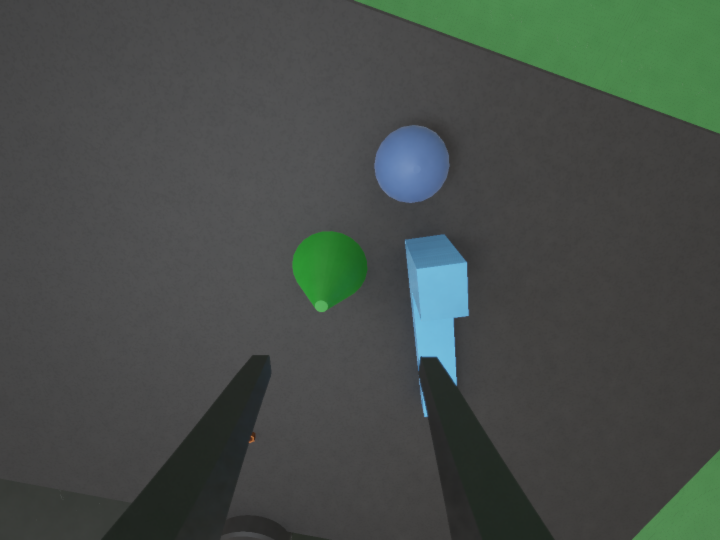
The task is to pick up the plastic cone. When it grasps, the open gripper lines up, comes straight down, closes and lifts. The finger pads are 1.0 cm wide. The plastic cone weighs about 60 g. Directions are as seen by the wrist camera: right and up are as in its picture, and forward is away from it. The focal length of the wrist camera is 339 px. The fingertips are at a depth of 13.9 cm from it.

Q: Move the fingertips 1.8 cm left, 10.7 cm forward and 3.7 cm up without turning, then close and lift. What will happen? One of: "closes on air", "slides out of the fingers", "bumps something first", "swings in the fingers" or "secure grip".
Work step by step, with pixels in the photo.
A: Open fingertips: (284, 272) and (368, 272)
Their height above the table: 2.1 cm
Way in: clear.
The fingers overlap it by 4.2 cm from their tips.
Width at the pads: 4.1 cm
Once gripped, the pads press on it about 20° from head-on.
Weight: about 60 g
Center of mass: (327, 276), 0.5 cm horizontally from the middle of where it's gripped
The pads can hold that.
Answer: secure grip
